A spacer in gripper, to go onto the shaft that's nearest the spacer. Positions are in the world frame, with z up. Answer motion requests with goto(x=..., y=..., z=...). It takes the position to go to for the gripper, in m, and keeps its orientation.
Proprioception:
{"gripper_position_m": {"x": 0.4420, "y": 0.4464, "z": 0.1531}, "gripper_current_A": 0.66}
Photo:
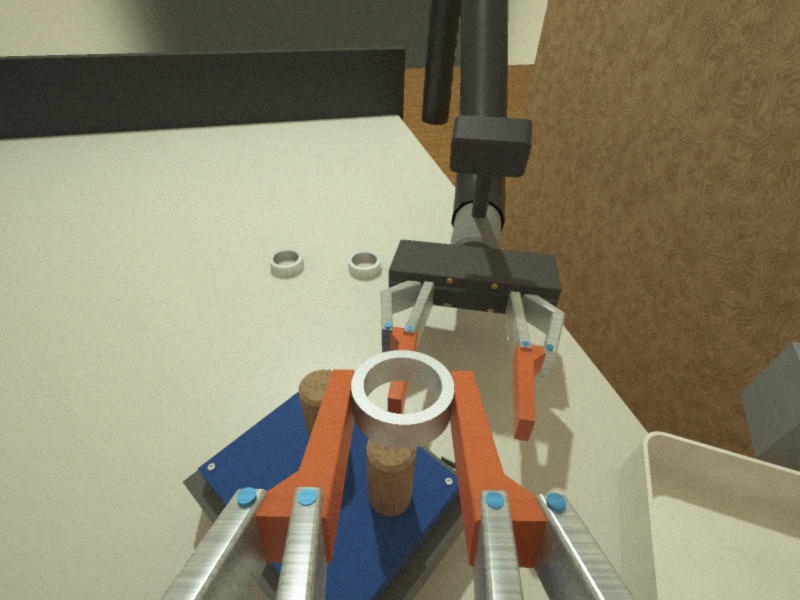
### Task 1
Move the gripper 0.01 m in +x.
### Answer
goto(x=0.4520, y=0.4464, z=0.1531)

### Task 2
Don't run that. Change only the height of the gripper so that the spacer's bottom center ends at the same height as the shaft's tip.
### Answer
goto(x=0.4420, y=0.4464, z=0.1091)
